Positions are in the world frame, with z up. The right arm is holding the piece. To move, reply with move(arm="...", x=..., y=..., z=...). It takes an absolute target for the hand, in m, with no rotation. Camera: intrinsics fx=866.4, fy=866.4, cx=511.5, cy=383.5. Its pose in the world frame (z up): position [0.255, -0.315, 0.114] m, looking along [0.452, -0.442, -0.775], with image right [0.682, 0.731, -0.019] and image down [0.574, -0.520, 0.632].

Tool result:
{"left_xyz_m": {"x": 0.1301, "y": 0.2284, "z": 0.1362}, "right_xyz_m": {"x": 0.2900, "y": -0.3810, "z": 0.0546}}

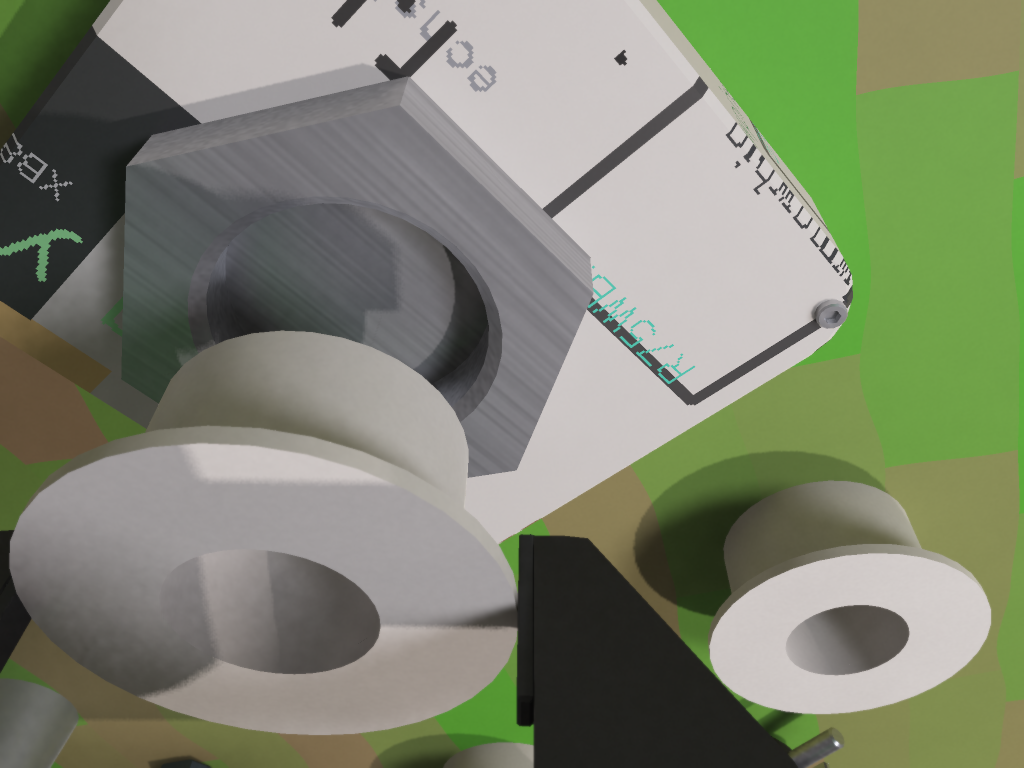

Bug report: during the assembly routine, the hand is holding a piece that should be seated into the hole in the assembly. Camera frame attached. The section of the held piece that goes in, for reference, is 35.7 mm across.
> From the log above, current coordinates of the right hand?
{"x": 0.2900, "y": -0.3810, "z": 0.0546}
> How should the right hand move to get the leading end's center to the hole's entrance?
move(arm="right", x=0.2875, y=-0.3764, z=0.0391)
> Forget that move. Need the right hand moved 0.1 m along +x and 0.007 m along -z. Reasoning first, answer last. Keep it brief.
Now at {"x": 0.2900, "y": -0.3810, "z": 0.0546}
Move by {"x": 0.1000, "y": 0.0000, "z": -0.0070}
x: 0.2900 + 0.1000 = 0.3900
y: -0.3810 + 0.0000 = -0.3810
z: 0.0546 - 0.0070 = 0.0476
Final answer: move(arm="right", x=0.3900, y=-0.3810, z=0.0476)
